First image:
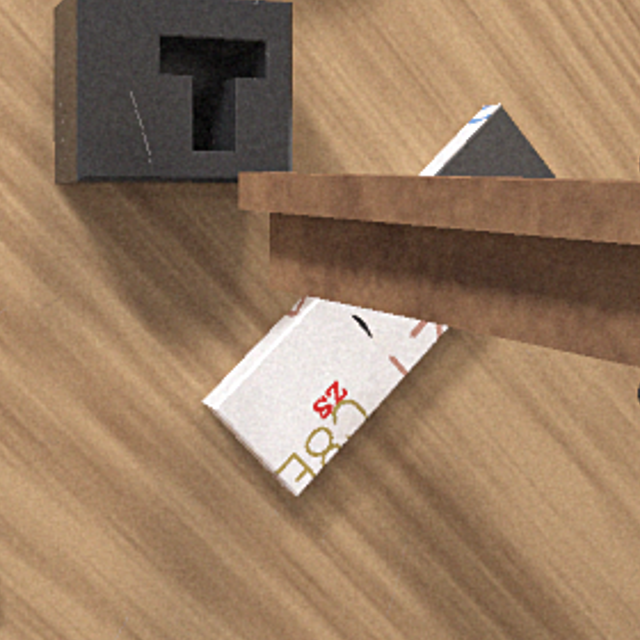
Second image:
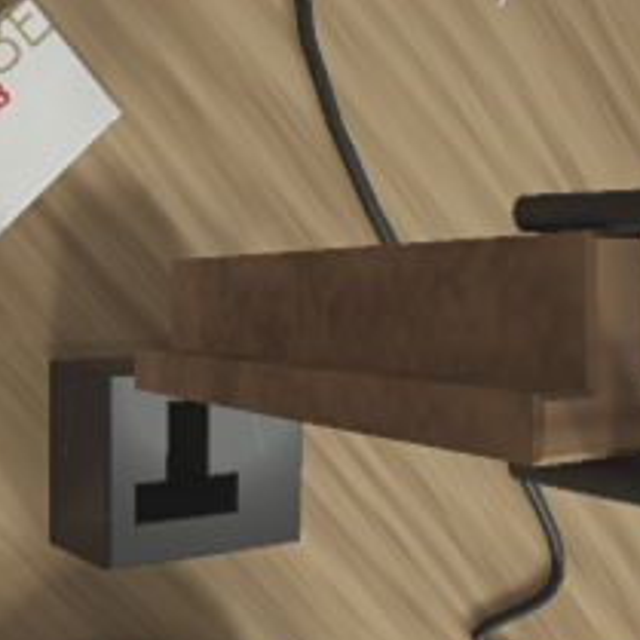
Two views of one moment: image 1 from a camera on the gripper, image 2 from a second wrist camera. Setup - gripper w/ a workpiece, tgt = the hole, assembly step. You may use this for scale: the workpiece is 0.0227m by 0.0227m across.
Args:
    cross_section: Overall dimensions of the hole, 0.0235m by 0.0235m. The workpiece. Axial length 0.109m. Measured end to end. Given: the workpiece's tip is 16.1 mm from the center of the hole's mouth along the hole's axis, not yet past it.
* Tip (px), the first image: (286, 230)
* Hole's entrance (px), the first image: (215, 94)
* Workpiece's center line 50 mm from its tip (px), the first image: (449, 248)
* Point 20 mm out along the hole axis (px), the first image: (248, 85)
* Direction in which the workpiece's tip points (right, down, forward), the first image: [-0.49, -0.05, 0.87]
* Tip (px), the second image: (191, 323)
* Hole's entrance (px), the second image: (188, 459)
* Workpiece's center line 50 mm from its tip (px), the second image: (332, 330)
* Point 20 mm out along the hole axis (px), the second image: (245, 475)
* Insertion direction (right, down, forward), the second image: [-0.45, -0.02, 0.89]
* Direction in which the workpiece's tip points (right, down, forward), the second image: [-0.32, 0.01, 0.95]
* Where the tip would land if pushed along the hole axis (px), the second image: (147, 318)
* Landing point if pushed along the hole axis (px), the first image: (257, 228)

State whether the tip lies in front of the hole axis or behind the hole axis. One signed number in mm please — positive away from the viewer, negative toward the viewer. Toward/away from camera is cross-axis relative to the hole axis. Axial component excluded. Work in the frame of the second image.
-15.3

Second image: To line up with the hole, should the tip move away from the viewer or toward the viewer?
Away

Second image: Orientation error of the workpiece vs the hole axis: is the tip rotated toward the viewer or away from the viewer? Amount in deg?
Away, 8.4 deg

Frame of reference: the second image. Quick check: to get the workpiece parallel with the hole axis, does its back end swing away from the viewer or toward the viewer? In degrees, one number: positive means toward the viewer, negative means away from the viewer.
-8.4
